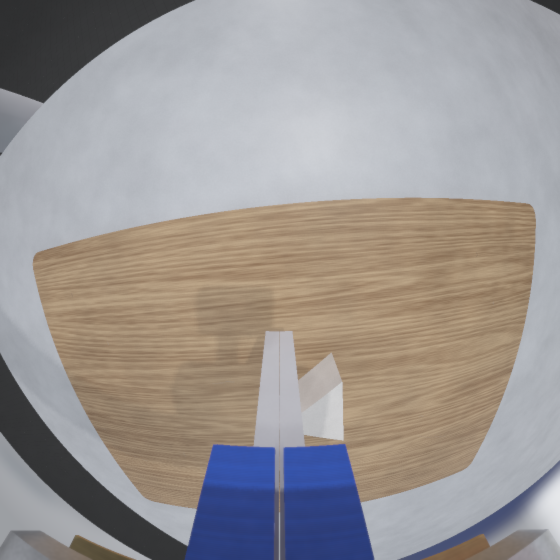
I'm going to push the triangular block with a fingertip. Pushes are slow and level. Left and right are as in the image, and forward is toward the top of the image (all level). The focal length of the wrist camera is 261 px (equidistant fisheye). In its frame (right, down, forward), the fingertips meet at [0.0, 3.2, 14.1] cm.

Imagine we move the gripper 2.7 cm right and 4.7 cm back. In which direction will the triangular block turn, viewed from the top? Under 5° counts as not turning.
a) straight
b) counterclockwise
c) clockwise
c

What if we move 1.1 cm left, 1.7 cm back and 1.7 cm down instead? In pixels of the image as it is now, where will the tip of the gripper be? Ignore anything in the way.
[262, 350]

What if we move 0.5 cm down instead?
[279, 333]
